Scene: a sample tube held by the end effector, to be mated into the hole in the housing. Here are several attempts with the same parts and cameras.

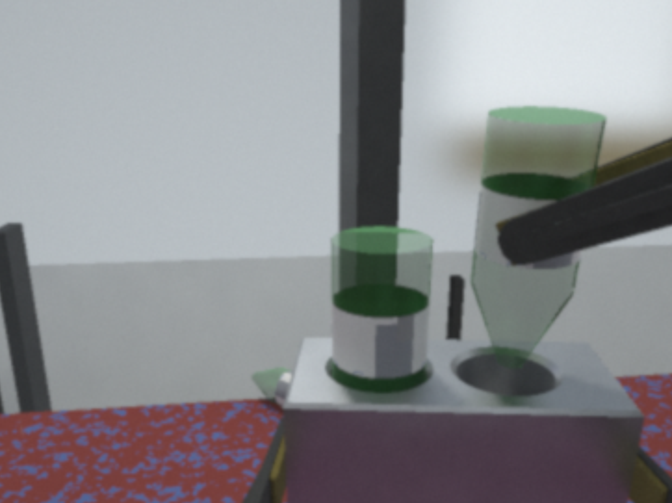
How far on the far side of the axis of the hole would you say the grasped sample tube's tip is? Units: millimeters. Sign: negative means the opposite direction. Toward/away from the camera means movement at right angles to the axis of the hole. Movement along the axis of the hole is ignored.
2.3

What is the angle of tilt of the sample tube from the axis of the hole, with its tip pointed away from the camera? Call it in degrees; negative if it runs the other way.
4
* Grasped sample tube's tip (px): [510, 362]

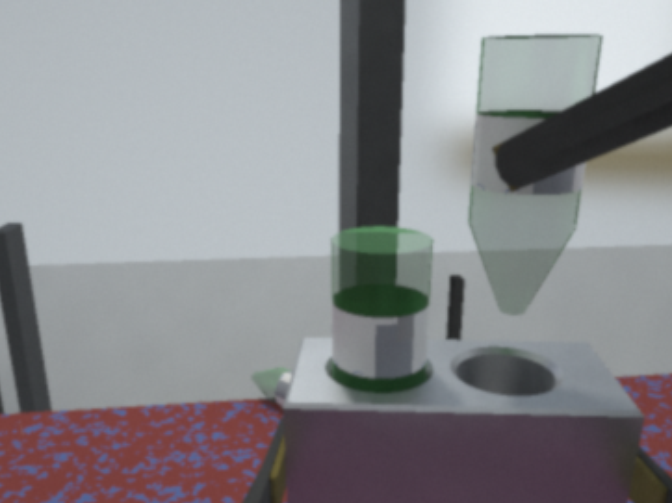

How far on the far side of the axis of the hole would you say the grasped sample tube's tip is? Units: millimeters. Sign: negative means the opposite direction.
0.0

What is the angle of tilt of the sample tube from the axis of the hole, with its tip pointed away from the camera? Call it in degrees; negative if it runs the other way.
0
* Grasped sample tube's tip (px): [511, 310]

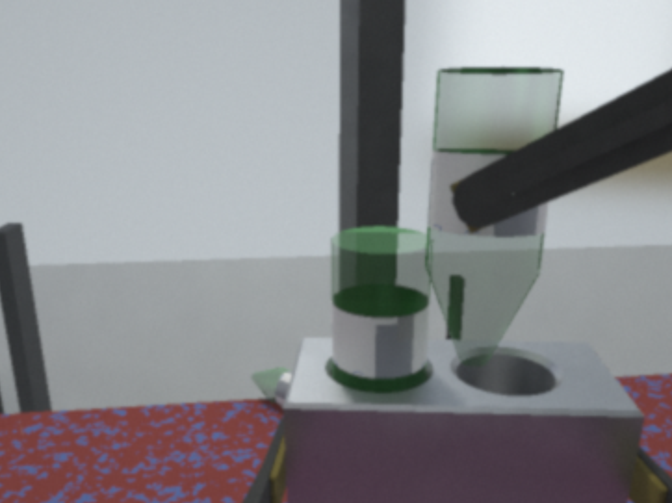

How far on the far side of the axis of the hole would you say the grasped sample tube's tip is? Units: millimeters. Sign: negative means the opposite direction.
-17.7

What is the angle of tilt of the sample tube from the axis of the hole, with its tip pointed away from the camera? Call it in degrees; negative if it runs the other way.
-5
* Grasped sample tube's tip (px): [473, 361]
